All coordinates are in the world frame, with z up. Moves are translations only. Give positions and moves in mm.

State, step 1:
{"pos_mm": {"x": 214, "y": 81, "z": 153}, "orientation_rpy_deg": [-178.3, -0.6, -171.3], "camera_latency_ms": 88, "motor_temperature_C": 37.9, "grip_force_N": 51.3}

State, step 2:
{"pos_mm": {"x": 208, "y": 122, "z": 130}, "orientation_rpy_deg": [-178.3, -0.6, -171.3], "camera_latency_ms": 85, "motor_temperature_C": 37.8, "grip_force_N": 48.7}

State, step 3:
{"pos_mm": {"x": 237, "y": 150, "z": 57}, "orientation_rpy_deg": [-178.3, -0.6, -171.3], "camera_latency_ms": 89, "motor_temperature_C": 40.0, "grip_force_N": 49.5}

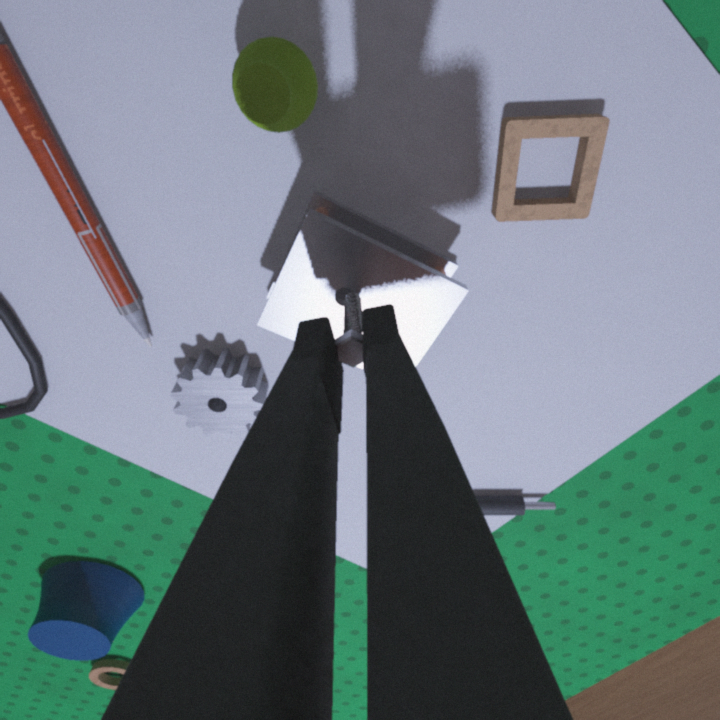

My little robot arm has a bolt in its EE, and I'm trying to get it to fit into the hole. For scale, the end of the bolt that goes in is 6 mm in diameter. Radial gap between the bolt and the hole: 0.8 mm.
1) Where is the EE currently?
{"x": 237, "y": 150, "z": 57}

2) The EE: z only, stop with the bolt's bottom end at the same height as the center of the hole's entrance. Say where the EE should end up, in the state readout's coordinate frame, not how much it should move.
{"x": 237, "y": 150, "z": 54}

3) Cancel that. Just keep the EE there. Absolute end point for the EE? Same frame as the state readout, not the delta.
{"x": 237, "y": 150, "z": 57}

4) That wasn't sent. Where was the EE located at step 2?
{"x": 208, "y": 122, "z": 130}

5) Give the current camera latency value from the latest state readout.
89 ms
